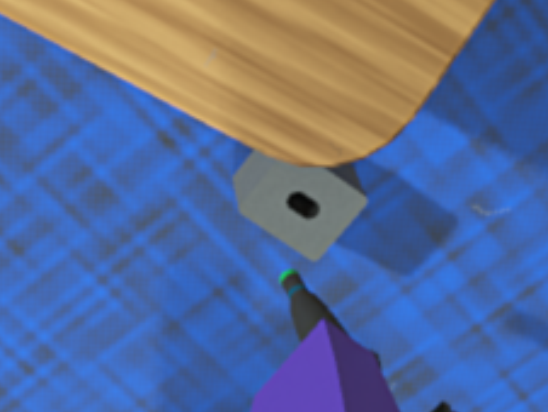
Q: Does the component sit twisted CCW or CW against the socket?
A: It sits twisted 28° CW.

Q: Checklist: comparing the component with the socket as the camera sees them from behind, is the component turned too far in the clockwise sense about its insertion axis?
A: Yes

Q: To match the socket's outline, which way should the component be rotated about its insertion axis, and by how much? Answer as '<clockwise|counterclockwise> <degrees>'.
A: counterclockwise 28

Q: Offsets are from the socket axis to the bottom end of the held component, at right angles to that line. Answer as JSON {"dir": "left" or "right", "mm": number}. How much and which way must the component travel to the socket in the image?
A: {"dir": "right", "mm": 3.7}

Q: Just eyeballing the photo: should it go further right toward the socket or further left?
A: It should go further right.

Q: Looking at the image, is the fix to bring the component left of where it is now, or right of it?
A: The fix is to bring it right.

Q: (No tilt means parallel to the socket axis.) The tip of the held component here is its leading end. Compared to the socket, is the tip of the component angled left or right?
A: Left.

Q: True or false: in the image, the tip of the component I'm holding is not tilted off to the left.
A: False

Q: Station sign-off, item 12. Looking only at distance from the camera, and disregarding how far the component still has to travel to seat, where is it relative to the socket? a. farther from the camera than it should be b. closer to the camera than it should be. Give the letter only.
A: a

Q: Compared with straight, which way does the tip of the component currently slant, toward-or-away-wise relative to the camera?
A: Toward the camera

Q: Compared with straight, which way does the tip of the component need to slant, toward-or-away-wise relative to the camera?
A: Away from the camera
